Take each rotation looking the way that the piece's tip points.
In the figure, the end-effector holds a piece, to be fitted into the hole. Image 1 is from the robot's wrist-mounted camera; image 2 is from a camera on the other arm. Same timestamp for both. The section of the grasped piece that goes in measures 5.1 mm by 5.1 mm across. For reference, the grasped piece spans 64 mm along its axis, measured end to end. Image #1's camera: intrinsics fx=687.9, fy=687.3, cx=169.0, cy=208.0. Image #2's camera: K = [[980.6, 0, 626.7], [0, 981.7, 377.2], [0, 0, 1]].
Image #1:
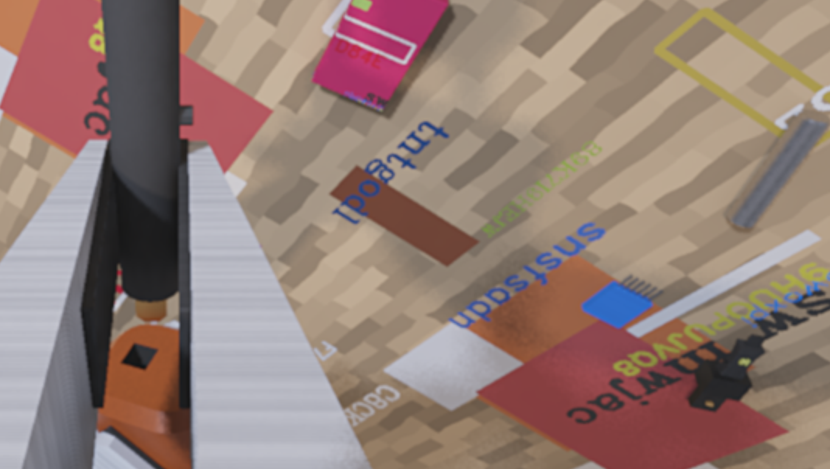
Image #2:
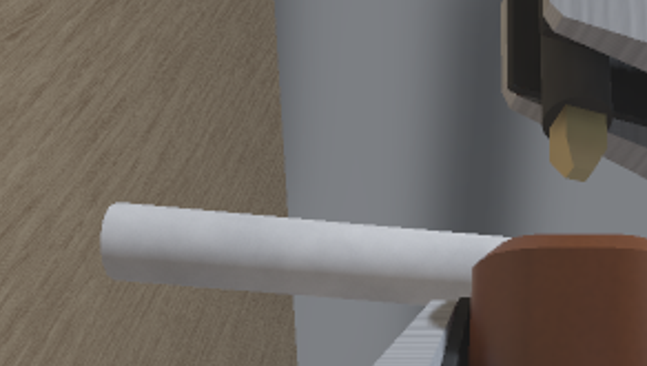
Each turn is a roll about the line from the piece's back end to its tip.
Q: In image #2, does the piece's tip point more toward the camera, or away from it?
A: toward
